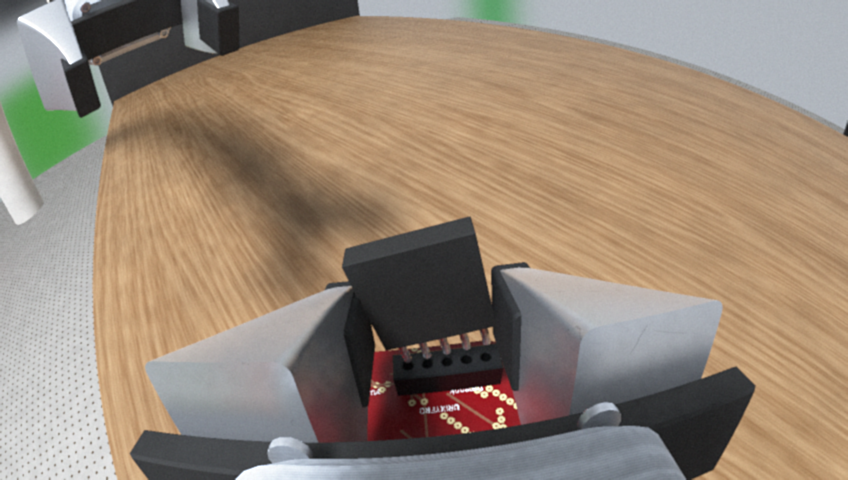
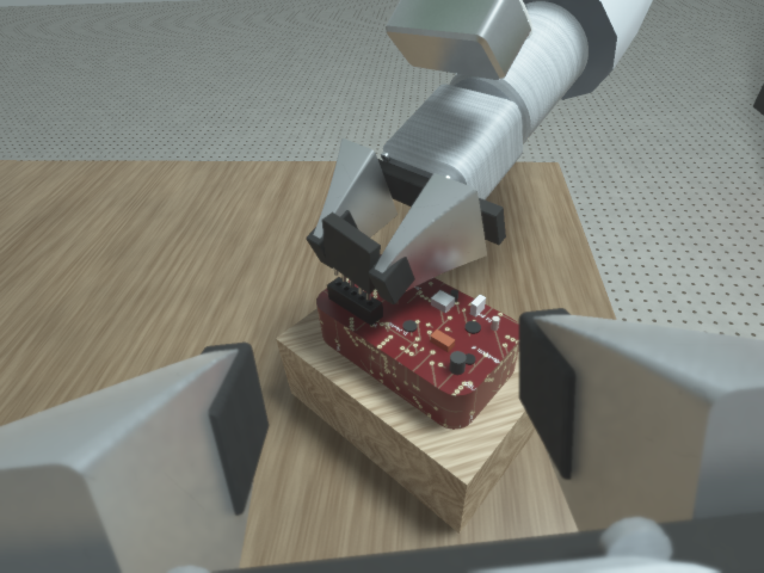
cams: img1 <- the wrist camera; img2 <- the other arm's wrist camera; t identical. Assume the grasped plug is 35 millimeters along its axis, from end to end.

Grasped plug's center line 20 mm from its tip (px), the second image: (351, 256)
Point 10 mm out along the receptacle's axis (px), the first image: (445, 339)
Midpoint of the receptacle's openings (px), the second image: (353, 292)
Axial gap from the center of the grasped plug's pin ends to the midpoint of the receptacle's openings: 4.3 mm
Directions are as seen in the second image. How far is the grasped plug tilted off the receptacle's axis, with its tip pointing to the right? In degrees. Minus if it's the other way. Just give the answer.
-3
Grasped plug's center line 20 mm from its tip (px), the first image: (426, 295)
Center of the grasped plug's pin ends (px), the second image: (352, 286)
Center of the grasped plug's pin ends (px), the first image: (447, 351)
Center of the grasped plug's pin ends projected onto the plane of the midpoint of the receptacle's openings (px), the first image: (447, 360)
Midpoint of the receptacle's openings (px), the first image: (446, 361)
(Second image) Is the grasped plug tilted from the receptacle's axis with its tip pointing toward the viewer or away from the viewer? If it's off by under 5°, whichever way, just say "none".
Away
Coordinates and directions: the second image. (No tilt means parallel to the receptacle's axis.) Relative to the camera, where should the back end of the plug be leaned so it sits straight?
Away from the camera
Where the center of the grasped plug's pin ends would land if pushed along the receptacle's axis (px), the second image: (353, 293)
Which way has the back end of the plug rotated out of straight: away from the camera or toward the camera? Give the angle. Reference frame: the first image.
Away from the camera, 5°
